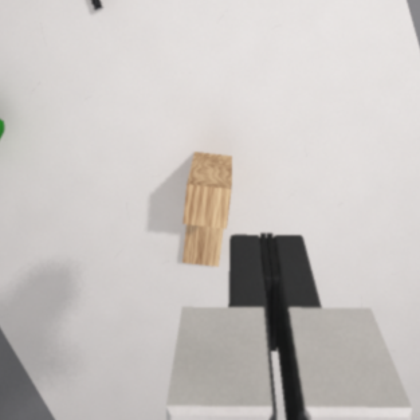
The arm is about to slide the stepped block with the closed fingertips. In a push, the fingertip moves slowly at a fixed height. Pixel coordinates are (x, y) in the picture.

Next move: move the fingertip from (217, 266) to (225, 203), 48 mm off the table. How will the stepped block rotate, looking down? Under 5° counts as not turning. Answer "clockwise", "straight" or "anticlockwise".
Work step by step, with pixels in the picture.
In the picture, it goes mostly up.
The center of mass is at (208, 198). Projected to the push's height, it's at (206, 214).
The push's line passes right of the center of mass.
Pushing up, right of the center of mass, turns it counterclockwise.
Answer: anticlockwise
